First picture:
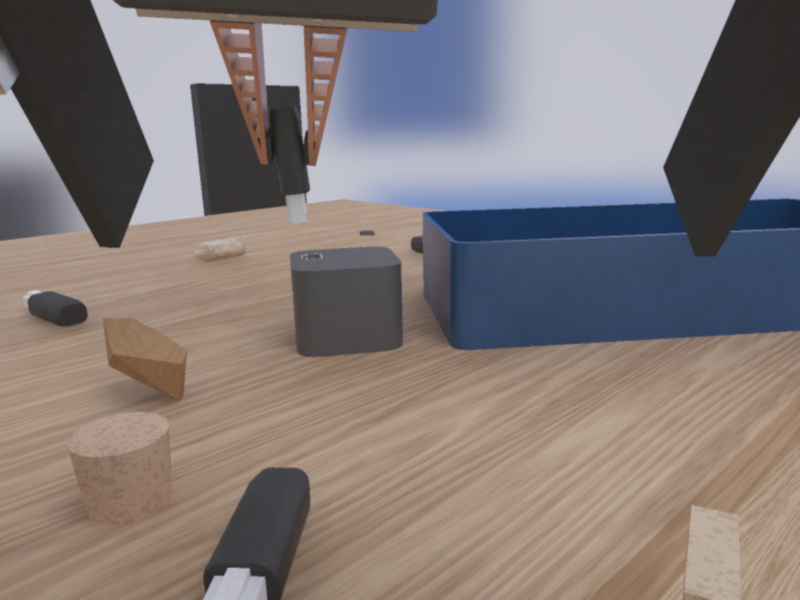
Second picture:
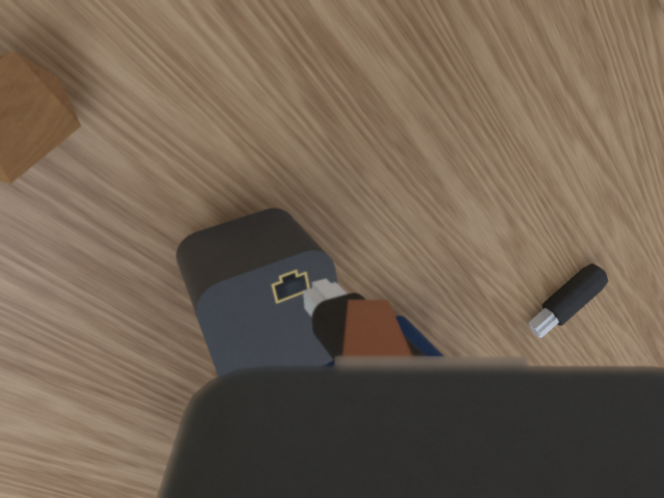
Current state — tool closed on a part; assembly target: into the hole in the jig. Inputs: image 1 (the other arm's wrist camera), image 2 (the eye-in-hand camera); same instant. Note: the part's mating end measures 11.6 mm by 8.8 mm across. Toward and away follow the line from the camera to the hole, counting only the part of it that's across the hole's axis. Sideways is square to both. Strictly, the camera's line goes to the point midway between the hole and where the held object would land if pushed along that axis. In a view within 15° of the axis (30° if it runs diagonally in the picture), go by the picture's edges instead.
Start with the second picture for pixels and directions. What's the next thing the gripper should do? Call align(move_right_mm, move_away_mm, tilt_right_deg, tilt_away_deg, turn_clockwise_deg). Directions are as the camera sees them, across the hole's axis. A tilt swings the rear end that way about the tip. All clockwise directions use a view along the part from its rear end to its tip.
align(-6.4, 3.4, -2, 5, -7)
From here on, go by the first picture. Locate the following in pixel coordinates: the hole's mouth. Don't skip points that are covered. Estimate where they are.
(313, 256)
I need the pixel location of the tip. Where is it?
(300, 221)
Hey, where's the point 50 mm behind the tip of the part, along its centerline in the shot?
(285, 122)
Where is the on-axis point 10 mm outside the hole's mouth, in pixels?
(312, 237)
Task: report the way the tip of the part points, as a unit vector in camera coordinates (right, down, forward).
[0.11, 0.95, 0.28]
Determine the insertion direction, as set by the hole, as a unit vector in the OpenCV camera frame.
[0.02, 0.96, 0.27]
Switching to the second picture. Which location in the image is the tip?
(320, 295)
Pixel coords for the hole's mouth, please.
(291, 287)
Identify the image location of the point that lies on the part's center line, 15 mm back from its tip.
(338, 315)
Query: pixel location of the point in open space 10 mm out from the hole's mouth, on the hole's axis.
(301, 301)
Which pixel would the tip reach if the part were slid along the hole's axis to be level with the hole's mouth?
(300, 270)
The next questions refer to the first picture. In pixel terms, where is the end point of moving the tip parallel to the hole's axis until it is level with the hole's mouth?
(303, 255)
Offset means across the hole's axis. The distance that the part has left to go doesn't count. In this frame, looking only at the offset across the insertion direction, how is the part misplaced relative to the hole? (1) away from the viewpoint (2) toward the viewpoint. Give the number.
1
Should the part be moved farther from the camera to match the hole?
No
